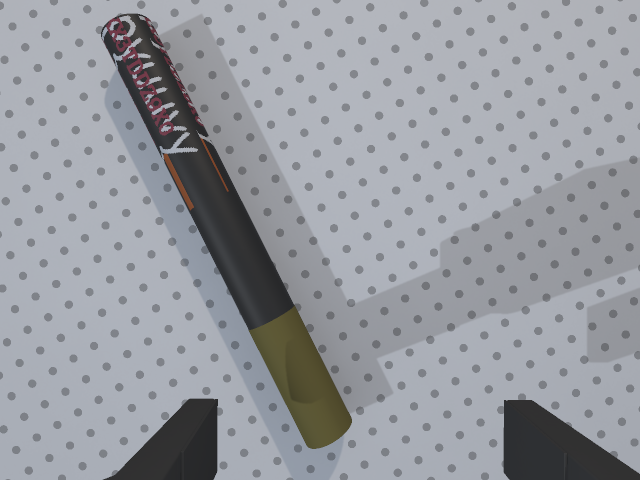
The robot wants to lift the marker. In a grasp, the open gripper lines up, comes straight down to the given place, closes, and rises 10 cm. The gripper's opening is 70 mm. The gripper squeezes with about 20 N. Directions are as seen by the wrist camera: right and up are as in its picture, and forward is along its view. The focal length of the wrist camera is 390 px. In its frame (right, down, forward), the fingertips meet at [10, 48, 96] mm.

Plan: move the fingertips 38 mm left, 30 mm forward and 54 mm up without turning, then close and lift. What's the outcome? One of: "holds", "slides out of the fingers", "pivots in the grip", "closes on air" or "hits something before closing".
holds
